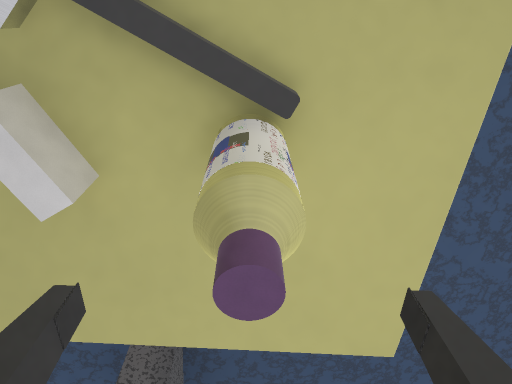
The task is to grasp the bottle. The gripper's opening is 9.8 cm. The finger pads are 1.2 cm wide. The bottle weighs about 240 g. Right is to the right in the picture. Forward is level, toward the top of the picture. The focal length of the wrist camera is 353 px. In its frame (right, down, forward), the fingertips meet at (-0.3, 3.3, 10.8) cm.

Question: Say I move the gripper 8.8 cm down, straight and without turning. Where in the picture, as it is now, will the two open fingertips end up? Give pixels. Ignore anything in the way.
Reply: (154, 177) and (339, 181)

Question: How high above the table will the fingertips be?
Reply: 9.5 cm

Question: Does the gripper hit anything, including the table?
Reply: No

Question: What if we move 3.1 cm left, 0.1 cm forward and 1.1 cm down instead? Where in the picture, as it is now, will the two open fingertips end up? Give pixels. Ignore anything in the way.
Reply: (0, 271) and (298, 275)

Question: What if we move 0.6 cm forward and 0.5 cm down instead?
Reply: (85, 268) and (400, 273)

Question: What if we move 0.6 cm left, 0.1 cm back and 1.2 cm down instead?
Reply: (81, 274) and (373, 278)
